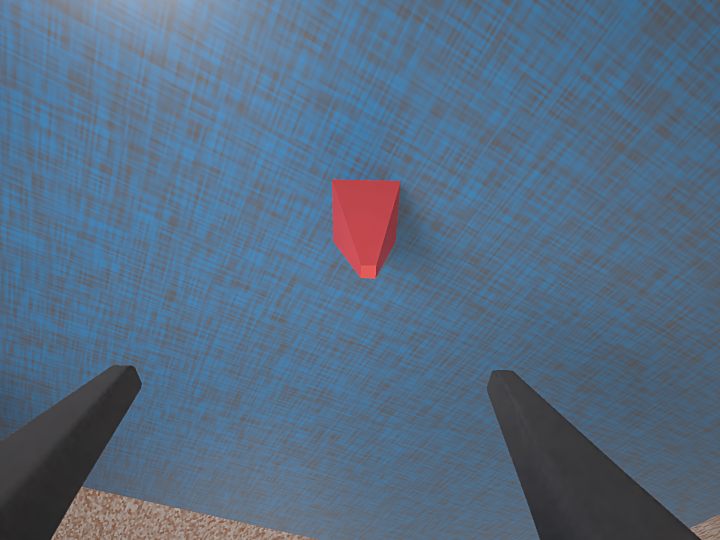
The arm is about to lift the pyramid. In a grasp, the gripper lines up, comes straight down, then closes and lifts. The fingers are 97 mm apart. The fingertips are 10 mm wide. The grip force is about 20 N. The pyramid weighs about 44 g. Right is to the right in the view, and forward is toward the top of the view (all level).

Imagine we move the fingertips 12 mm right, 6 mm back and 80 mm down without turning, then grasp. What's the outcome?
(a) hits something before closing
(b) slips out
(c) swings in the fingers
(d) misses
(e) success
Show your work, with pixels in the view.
Open fingertips: (257, 253) and (459, 257)
Their height above the table: 61 mm
Way in: clear.
The fingers overlap it by 10 mm from their tips.
Width at the pads: 11 mm
Once gripped, the pads press on it about 15° from head-on.
Weight: about 44 g
Center of mass: (366, 226), 3 mm horizontally from the middle of where it's gripped
The pads can hold that.
Answer: e

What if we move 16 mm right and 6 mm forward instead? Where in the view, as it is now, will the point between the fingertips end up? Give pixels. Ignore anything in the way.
(373, 361)

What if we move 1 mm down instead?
(315, 374)

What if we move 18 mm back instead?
(319, 418)

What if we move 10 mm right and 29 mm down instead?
(353, 313)

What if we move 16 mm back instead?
(318, 414)

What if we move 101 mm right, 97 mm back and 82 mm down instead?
(501, 381)

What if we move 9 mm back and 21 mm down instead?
(323, 349)

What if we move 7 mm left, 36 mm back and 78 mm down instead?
(322, 308)
